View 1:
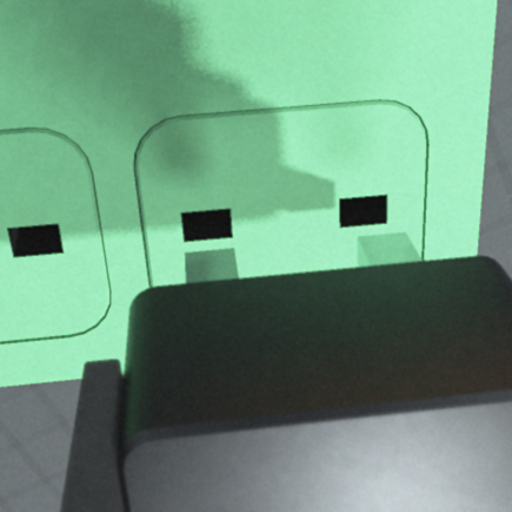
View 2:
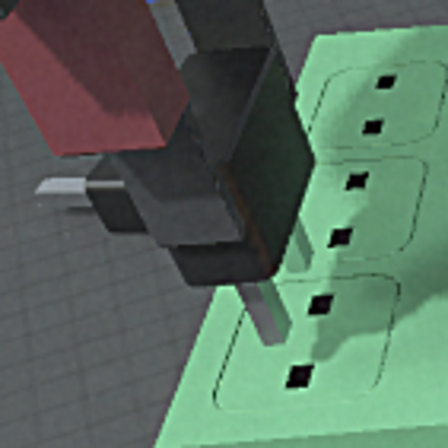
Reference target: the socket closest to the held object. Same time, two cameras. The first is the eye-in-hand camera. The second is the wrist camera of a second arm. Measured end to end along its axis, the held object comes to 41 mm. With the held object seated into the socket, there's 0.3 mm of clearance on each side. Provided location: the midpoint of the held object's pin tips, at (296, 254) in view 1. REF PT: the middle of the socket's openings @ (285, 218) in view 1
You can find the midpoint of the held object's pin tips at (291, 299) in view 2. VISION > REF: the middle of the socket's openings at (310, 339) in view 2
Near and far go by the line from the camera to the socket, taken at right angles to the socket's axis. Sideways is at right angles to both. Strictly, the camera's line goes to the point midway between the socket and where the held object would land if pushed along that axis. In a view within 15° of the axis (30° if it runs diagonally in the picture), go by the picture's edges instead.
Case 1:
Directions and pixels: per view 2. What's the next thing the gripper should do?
It's lined up and straight, so push it straight in.
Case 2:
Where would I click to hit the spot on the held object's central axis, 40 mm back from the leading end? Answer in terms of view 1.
(362, 477)
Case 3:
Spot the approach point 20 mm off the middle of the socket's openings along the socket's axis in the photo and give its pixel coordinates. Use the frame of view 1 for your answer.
(307, 291)
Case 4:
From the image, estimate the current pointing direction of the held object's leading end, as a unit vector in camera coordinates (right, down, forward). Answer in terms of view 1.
[-0.10, -0.44, 0.89]
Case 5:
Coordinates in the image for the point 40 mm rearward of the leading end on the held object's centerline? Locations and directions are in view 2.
(206, 111)
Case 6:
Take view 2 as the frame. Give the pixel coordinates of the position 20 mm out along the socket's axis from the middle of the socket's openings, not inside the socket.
(273, 257)
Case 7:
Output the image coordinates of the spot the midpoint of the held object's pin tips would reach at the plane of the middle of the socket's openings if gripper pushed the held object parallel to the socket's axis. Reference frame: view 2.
(309, 339)
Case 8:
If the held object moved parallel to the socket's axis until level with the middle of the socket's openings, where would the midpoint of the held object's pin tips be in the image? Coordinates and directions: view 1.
(285, 219)
